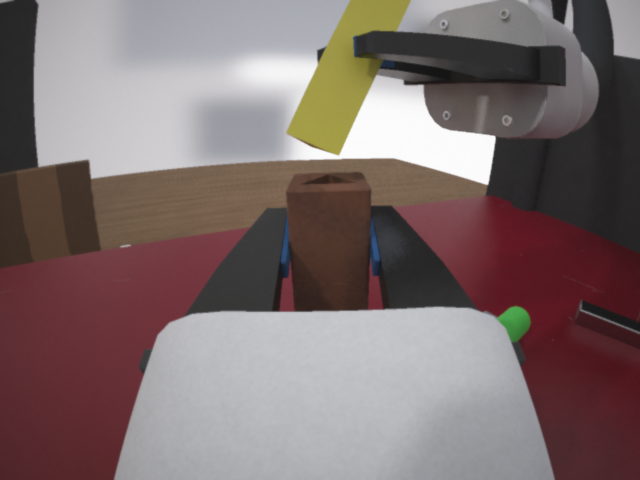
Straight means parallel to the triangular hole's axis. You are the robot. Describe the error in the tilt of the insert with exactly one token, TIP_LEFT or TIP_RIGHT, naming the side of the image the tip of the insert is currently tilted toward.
TIP_LEFT
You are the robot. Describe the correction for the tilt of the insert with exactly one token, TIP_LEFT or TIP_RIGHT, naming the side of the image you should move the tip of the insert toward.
TIP_RIGHT
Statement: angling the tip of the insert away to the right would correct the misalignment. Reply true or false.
true
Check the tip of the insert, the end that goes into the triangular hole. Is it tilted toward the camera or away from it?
Toward the camera
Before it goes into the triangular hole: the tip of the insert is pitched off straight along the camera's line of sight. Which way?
Toward the lens
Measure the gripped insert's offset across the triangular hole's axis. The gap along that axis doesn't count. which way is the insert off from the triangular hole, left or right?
left
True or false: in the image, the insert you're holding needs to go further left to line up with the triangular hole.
False
